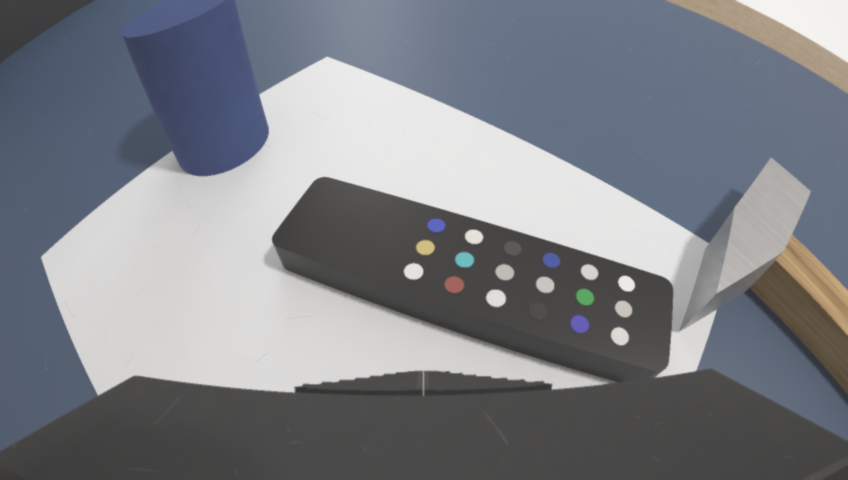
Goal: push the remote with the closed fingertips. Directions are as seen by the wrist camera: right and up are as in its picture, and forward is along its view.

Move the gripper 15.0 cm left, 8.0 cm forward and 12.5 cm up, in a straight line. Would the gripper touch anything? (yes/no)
yes
